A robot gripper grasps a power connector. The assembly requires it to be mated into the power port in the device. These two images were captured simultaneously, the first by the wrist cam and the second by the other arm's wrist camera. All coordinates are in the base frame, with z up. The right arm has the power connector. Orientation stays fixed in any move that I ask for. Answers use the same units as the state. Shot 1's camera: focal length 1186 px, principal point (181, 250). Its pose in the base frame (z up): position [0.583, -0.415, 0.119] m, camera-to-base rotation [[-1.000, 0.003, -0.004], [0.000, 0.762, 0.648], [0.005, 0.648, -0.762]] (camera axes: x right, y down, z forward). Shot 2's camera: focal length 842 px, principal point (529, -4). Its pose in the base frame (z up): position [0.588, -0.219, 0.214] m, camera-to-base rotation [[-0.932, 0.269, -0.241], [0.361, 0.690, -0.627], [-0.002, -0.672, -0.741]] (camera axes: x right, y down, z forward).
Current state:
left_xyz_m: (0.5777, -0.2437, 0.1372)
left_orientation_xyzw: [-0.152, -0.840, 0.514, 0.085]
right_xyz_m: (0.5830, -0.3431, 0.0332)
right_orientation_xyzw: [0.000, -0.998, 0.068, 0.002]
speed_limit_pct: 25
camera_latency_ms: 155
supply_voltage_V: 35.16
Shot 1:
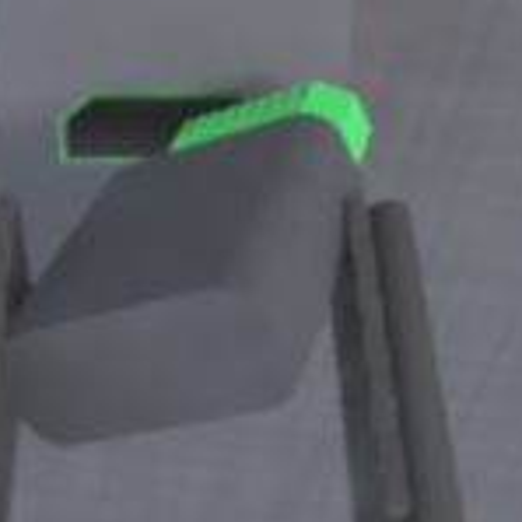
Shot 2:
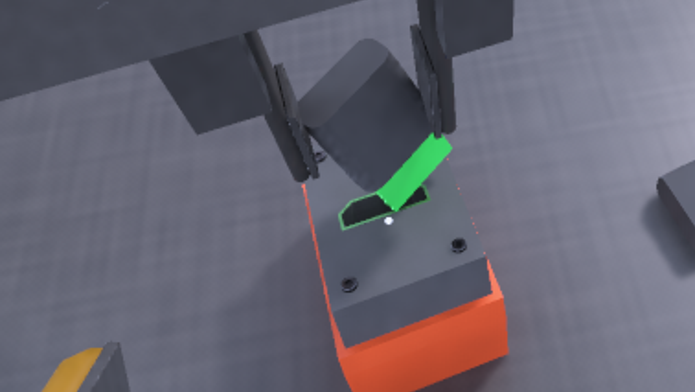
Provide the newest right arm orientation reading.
[0.000, -0.998, 0.068, 0.002]

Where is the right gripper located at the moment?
(0.5830, -0.3431, 0.0332)
